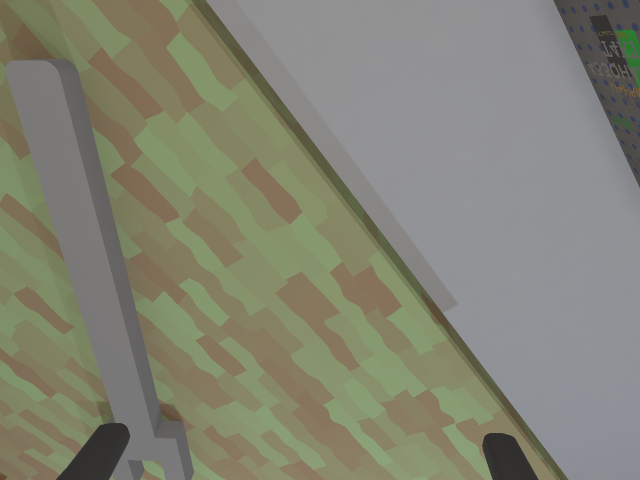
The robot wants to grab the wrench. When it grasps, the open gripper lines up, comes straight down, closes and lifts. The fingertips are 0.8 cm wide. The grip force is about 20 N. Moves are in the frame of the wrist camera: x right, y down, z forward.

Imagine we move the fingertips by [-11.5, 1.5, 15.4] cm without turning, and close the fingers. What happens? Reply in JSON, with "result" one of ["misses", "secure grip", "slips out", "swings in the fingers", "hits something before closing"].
{"result": "secure grip"}

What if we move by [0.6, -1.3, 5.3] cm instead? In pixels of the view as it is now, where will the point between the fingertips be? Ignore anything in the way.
[325, 331]

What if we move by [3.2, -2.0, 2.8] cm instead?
[410, 329]

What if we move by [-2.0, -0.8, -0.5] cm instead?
[211, 409]
